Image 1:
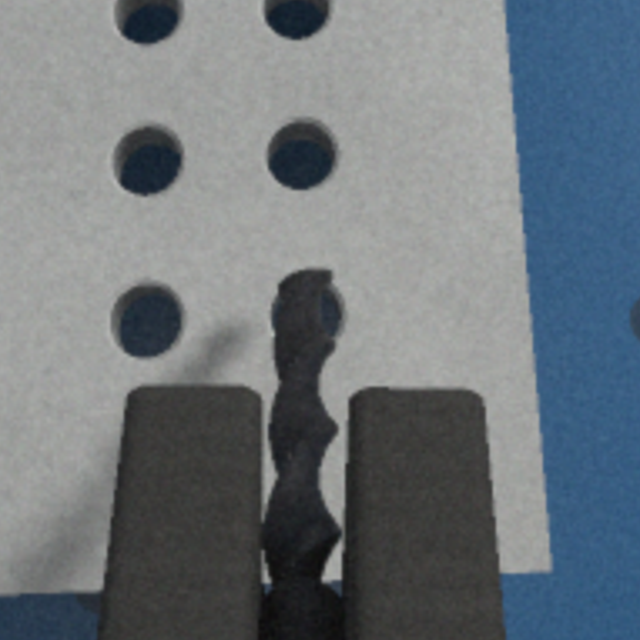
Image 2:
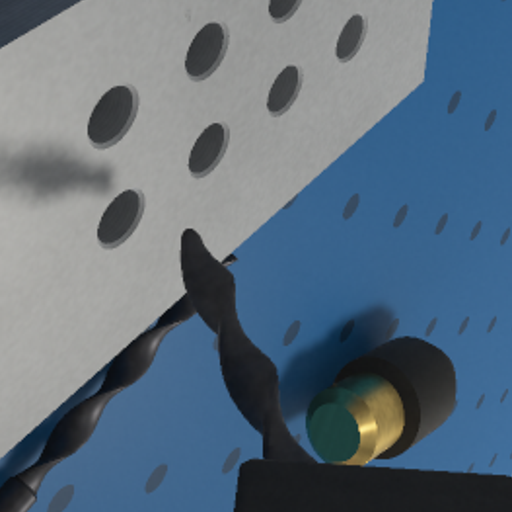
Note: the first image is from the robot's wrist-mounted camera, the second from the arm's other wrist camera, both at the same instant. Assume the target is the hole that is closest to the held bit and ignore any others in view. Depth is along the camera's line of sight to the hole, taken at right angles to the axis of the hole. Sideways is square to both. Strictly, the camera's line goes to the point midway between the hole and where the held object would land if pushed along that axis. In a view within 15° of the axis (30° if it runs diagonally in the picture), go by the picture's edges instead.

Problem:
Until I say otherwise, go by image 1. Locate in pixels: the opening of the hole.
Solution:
(305, 314)
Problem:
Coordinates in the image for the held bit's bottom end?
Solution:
(305, 281)
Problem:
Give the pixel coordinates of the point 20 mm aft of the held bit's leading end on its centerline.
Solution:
(304, 431)
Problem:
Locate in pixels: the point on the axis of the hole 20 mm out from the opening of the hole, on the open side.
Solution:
(305, 281)
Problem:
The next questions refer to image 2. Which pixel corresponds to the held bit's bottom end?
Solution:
(192, 244)
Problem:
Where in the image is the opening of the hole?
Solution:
(121, 218)
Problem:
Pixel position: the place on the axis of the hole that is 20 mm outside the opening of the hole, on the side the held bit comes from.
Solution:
(301, 327)
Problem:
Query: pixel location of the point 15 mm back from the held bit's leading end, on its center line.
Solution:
(249, 373)
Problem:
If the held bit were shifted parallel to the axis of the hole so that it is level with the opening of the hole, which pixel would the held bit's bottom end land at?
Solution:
(133, 209)
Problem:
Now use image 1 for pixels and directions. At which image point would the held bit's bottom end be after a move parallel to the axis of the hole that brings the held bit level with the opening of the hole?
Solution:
(305, 293)
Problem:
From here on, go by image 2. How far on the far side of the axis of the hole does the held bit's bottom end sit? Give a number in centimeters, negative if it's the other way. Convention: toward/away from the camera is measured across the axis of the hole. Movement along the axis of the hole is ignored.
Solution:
+0.09
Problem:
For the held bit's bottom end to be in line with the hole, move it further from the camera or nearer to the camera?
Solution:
nearer
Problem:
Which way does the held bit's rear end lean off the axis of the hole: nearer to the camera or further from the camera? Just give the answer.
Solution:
nearer
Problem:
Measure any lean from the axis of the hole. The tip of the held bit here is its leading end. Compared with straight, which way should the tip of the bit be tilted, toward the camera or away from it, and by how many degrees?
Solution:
Toward the camera, 21°
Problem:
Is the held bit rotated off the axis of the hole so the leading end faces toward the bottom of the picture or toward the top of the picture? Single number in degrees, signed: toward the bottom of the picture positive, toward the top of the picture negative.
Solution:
-24
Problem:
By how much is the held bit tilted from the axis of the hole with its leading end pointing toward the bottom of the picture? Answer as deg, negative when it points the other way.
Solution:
-24
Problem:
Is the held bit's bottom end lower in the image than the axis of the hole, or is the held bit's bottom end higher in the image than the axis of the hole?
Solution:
higher
